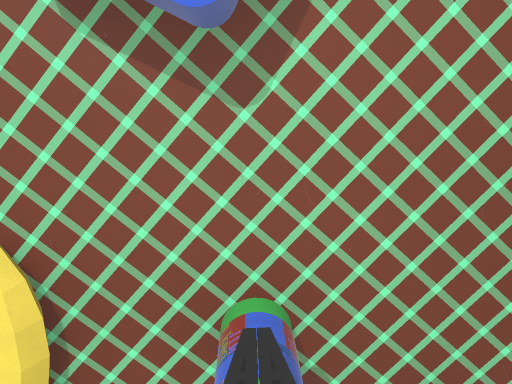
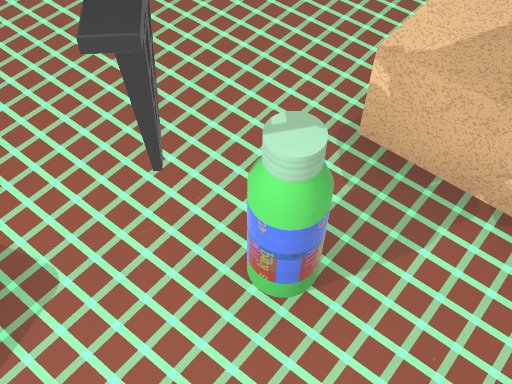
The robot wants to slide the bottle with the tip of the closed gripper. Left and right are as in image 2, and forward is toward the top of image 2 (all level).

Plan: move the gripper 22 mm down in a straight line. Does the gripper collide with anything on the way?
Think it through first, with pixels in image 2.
Path of the gripper's tip: (158, 163) to (163, 194)
Height above the table: 93 mm to 71 mm
Nothing is in the way.
Answer: No.
